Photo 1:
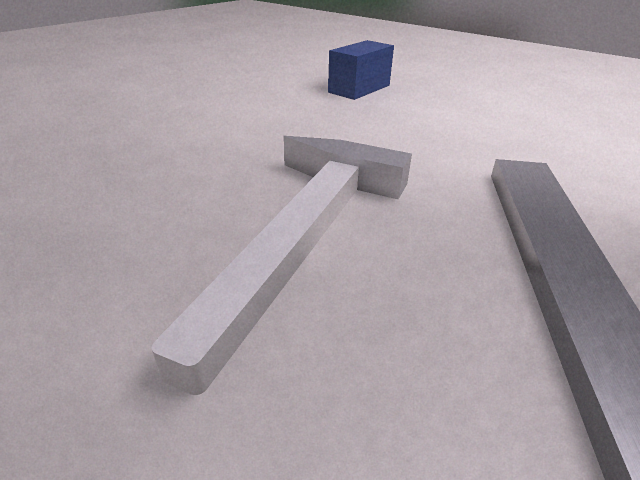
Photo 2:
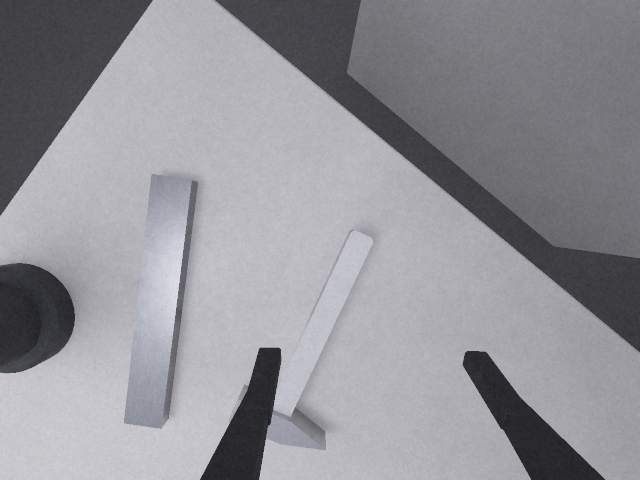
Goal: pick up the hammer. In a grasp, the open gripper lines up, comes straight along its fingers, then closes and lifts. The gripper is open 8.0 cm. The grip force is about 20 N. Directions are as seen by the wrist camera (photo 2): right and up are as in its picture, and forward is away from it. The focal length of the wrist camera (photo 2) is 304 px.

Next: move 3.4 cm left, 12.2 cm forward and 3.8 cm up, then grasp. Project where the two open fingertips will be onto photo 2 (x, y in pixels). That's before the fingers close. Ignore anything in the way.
(259, 254) and (354, 256)

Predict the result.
A finger hits the hammer on the way in.
